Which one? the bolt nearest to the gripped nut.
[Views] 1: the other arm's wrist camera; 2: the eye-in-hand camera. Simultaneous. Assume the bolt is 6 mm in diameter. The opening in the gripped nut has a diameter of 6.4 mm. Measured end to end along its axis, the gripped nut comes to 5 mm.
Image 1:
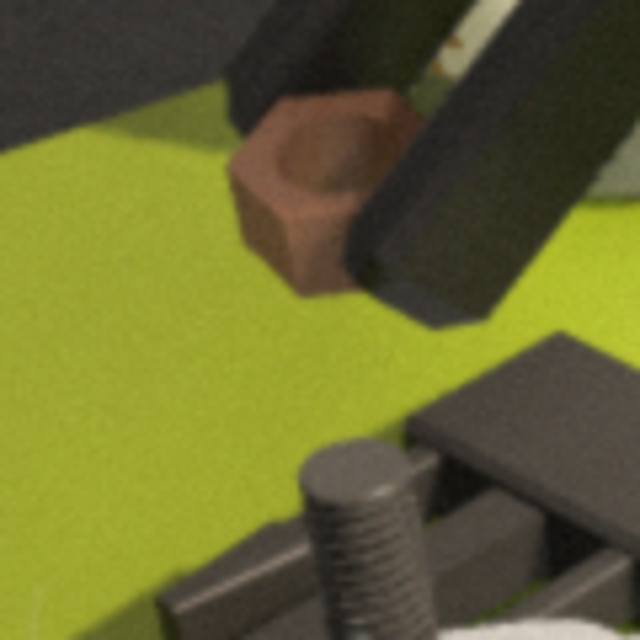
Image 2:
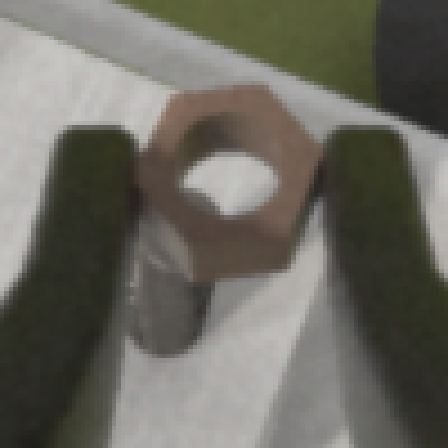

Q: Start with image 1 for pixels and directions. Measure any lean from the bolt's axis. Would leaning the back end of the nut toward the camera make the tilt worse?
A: Yes
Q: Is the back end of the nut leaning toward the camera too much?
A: Yes
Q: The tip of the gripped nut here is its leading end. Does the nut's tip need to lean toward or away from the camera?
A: It needs to lean toward the camera.
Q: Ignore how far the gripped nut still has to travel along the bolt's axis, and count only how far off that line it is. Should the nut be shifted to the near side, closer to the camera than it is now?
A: Yes
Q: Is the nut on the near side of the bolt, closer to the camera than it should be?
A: No
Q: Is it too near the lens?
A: No
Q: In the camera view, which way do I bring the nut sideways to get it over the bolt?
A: To the left
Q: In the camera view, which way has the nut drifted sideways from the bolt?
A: To the right
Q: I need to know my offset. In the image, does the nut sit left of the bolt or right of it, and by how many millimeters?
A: Right of it, 2.2 mm
